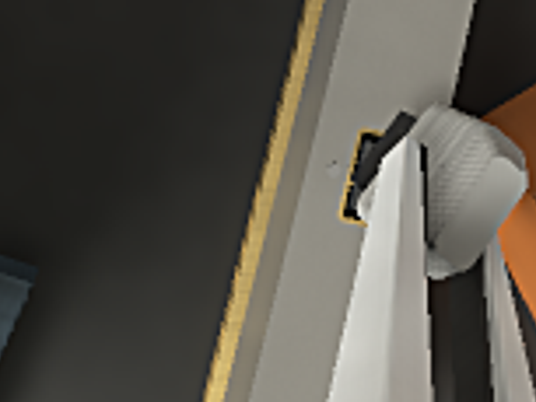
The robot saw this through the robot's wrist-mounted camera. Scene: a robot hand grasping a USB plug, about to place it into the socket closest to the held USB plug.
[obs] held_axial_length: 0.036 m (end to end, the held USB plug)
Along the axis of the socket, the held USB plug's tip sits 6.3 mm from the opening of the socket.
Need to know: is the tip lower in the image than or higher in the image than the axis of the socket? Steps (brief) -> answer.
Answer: Tip at (386, 153), socket at (367, 177)
Gap along the axis ≈ 6.3 mm
Pushed straight in, it lands at (377, 146)
Its miss has a component of 30.3 px up in the image
Scale that way ≈ 7.0 px/mm
Offset = 30.3 / 7.0 = 4.3 mm
Final answer: Higher
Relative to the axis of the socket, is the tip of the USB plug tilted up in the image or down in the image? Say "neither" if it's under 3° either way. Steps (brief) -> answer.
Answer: Tip at (386, 153)
30 mm back along its center line: (462, 200)
If it were straight, that would be at (439, 195)
The difference has a component of 6.6 px down in the image
At about 8.86 px/mm, that's 6.6 / 8.86 = 0.7 mm
Its rear end leans asin(0.7 / 30) = 1° that way, so its tip points up in the image
Final answer: neither
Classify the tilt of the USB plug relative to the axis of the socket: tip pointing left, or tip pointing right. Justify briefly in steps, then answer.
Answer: Tip at (386, 153)
30 mm back along its center line: (462, 200)
If it were straight, that would be at (439, 195)
The difference has a component of 23.6 px right
At about 8.29 px/mm, that's 23.6 / 8.29 = 2.8 mm
Its rear end leans asin(2.8 / 30) = 5° that way, so its tip points left
Final answer: Left
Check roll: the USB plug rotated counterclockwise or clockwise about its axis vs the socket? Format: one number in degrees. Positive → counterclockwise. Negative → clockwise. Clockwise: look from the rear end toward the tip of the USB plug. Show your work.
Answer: Across its tip, its midline runs from (359, 188) to (412, 118)
Matched to the socket, that would run from (376, 196) to (396, 110)
So it's rolled about 26° clockwise
Final answer: -26
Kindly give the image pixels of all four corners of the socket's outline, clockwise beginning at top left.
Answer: (362, 131), (393, 138), (373, 222), (341, 216)
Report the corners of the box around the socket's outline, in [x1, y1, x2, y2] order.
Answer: [341, 131, 393, 222]
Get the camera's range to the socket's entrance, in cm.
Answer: 17.2 cm
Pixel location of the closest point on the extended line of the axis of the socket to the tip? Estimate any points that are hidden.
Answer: (376, 185)
